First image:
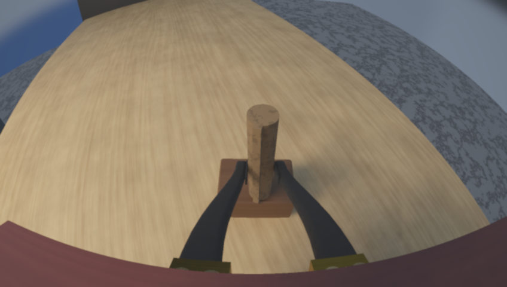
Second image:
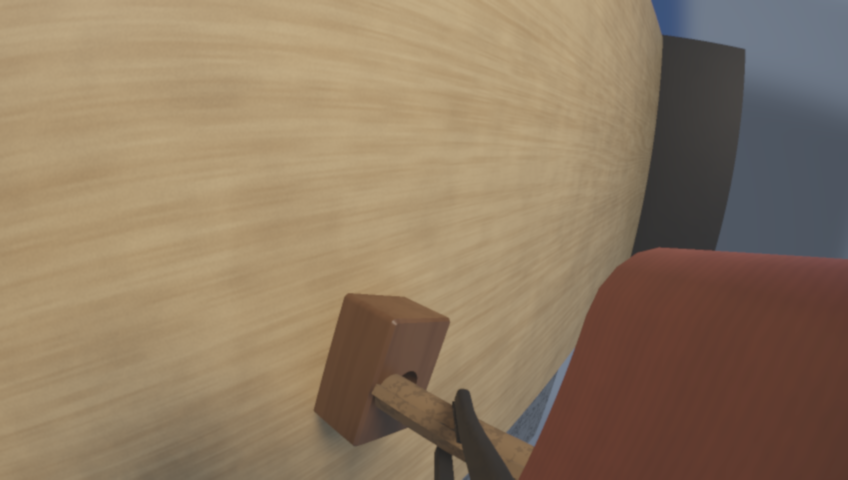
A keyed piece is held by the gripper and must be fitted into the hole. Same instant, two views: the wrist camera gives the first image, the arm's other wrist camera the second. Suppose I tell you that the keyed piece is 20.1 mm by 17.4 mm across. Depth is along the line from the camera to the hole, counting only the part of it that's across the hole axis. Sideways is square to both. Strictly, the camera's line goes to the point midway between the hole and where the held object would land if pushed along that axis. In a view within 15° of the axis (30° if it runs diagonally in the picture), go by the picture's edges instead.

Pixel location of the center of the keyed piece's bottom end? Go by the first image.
(259, 190)
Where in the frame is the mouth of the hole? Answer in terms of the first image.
(259, 178)
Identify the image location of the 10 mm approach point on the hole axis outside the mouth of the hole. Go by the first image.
(260, 172)
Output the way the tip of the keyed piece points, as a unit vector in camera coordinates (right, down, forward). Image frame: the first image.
[0.00, 0.66, 0.75]
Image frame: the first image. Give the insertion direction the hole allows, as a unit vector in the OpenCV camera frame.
[-0.02, 0.66, 0.75]
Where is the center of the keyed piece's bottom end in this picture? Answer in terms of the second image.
(389, 391)
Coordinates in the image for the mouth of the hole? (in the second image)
(404, 388)
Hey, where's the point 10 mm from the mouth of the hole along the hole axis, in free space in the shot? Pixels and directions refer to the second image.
(421, 398)
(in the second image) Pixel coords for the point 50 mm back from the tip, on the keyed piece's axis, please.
(487, 449)
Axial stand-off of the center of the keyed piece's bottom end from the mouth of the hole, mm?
0.4 mm
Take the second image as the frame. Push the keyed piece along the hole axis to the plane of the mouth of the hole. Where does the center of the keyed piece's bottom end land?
(388, 391)
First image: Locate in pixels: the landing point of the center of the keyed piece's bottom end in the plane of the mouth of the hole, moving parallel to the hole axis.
(259, 190)
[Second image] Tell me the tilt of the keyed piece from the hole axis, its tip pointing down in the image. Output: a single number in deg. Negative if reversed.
1.3
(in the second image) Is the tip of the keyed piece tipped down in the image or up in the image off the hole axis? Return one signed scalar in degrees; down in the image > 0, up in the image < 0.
1.3
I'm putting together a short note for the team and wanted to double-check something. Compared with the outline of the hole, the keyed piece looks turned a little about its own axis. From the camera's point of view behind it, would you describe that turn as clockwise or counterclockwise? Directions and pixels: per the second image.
Clockwise
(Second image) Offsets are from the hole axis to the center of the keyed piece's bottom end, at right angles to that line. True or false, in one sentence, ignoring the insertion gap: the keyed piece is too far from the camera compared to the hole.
False, it is not too far from the camera.
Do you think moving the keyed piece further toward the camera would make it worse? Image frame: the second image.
Yes
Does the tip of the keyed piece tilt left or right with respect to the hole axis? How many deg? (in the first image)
Right, 1.4°
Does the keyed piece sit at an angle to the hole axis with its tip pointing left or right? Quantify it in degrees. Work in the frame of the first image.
Right, 1.4°
